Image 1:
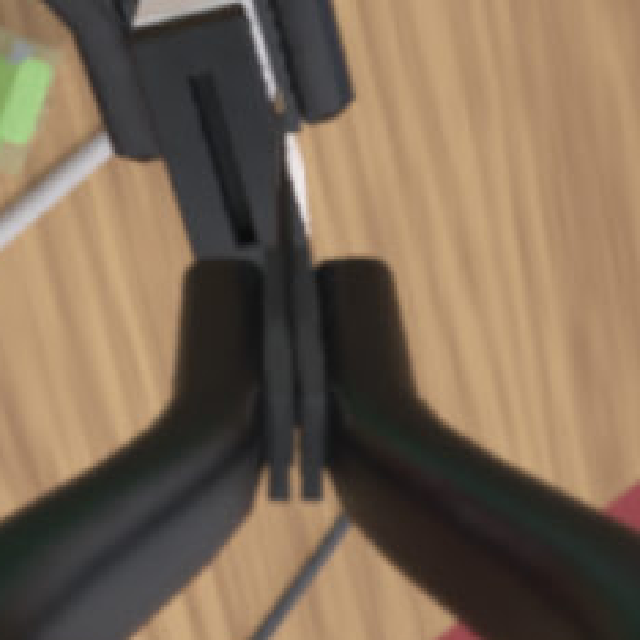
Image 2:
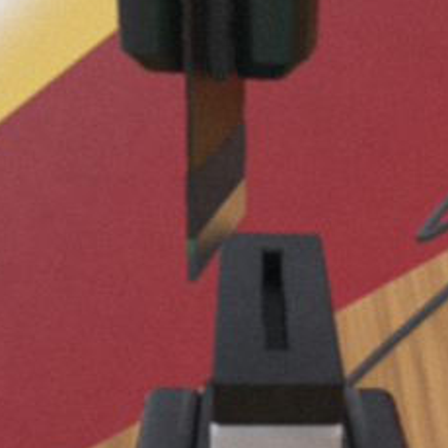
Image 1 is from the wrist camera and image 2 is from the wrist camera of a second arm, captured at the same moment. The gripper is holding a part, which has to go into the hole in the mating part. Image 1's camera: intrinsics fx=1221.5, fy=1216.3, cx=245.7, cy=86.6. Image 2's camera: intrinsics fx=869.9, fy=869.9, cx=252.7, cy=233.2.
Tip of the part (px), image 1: (278, 177)
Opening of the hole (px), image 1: (223, 164)
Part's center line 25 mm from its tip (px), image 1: (290, 348)
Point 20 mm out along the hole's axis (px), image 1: (219, 271)
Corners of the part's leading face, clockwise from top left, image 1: (274, 91), (282, 91), (281, 256), (273, 256)
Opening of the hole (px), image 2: (273, 294)
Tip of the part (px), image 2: (219, 243)
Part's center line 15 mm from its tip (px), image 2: (218, 91)
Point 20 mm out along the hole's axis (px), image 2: (278, 103)
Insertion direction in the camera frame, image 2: [-0.01, 0.90, 0.44]
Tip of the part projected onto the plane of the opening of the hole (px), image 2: (219, 295)
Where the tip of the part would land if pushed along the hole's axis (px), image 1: (276, 150)
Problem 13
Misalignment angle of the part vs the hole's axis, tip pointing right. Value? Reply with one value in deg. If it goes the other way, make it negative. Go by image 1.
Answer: -0.9
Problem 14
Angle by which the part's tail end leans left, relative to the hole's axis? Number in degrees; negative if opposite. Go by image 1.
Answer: -0.9
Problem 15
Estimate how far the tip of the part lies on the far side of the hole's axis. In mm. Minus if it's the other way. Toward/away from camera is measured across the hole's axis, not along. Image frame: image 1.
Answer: -1.6
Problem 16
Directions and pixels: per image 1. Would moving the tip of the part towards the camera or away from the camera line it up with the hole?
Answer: Away
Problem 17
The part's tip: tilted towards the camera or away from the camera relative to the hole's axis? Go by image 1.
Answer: Towards
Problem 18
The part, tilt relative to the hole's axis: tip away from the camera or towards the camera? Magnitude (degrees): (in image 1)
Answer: Towards, 4.2 degrees
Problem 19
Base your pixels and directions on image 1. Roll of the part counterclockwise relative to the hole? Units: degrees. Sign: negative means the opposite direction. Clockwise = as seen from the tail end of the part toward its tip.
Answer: -13.6
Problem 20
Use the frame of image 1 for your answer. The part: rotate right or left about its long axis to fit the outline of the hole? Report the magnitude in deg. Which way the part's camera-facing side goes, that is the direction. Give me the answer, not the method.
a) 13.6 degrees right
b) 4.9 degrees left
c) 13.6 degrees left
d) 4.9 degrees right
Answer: c
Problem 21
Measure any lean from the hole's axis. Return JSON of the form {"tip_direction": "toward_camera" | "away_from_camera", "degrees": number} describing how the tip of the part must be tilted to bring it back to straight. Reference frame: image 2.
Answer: {"tip_direction": "away_from_camera", "degrees": 4.2}
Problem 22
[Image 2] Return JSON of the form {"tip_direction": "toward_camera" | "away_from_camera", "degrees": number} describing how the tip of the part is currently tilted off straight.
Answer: {"tip_direction": "toward_camera", "degrees": 4.2}
